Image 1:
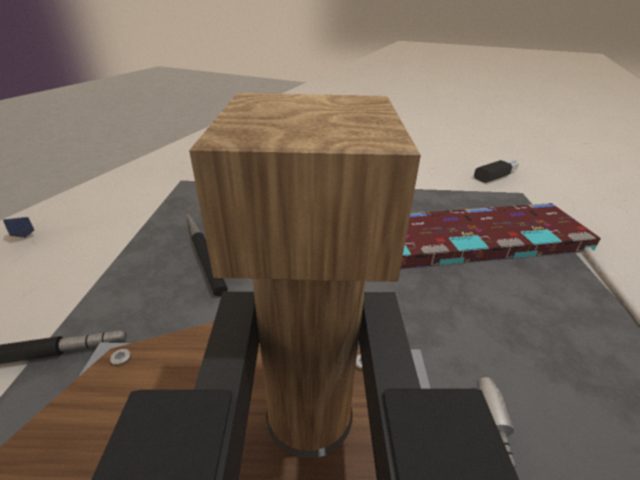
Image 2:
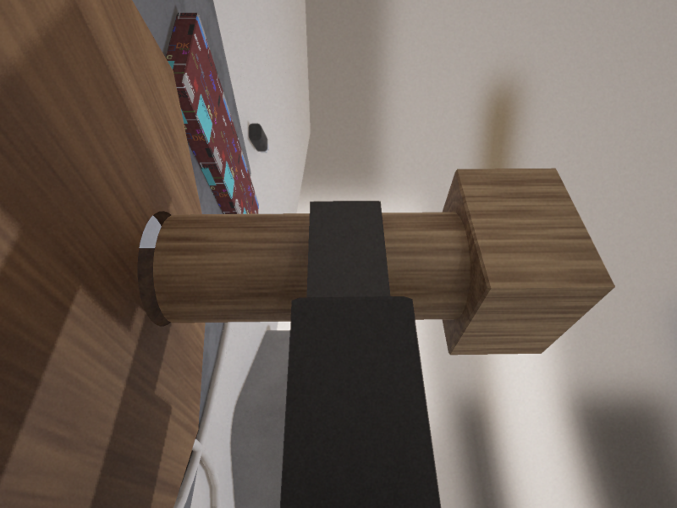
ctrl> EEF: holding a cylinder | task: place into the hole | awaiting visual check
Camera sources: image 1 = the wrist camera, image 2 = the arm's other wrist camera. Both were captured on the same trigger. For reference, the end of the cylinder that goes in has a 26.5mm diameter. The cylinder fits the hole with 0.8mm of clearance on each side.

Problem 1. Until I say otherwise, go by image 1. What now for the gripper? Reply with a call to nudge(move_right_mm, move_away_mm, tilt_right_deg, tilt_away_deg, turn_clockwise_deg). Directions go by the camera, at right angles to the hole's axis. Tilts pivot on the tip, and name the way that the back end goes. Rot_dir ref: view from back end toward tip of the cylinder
nudge(0.1, 0.1, 0, 0, 0)

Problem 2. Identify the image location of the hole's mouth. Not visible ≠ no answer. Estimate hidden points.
(309, 412)

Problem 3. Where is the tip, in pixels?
(309, 408)

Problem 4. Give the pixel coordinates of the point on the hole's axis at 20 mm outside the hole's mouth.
(309, 374)

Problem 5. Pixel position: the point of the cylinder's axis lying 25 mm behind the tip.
(309, 357)

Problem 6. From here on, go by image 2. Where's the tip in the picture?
(177, 268)

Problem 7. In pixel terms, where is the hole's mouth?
(165, 268)

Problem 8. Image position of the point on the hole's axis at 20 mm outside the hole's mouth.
(247, 267)

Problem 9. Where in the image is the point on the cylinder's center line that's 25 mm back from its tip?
(279, 267)

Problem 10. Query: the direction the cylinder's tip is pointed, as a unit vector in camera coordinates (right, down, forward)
[-1.00, 0.01, -0.01]

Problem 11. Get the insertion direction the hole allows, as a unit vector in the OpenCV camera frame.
[-1.00, 0.01, -0.01]

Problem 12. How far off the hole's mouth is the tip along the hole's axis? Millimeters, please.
3 mm

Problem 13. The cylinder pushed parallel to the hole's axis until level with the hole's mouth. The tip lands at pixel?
(165, 268)

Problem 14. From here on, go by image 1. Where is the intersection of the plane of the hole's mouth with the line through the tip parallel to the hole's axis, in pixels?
(309, 413)
